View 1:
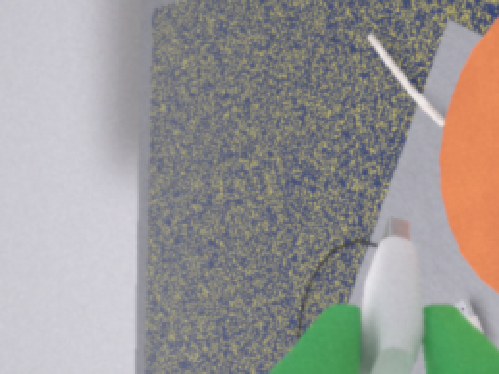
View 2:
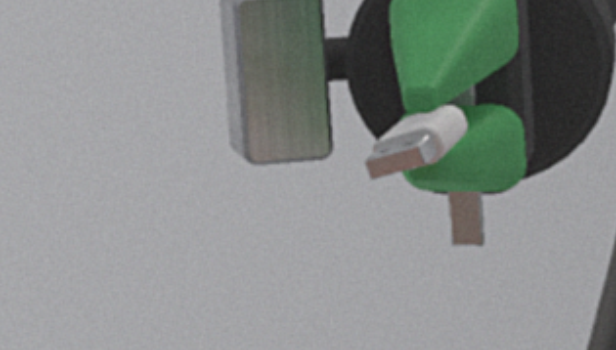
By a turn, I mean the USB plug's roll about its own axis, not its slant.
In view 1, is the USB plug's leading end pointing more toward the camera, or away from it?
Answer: Away

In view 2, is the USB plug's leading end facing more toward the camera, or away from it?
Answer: Toward

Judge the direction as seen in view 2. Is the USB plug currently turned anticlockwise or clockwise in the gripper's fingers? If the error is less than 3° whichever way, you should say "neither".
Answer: Anticlockwise

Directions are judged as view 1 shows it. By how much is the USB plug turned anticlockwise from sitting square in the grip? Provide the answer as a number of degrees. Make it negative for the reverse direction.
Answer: -16.7
